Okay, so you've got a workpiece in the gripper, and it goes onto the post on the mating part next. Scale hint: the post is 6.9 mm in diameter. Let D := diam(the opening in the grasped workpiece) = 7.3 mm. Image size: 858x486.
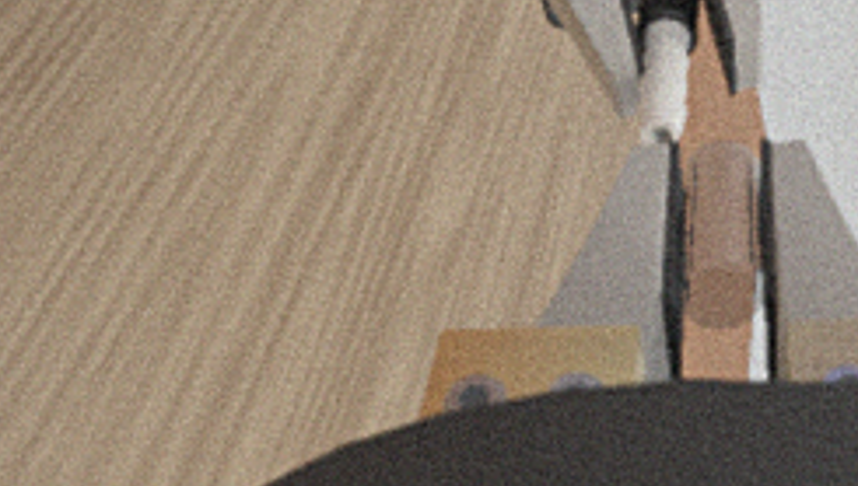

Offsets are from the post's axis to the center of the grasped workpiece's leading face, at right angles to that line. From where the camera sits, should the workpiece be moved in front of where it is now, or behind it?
behind
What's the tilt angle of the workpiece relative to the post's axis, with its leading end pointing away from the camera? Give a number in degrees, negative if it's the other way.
9.5
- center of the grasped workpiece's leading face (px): (722, 170)
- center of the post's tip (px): (659, 136)
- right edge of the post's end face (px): (679, 137)
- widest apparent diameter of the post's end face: 39 px
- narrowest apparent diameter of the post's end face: 30 px
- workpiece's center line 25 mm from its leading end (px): (720, 293)
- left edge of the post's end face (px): (640, 135)
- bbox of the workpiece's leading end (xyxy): [685, 139, 759, 201]
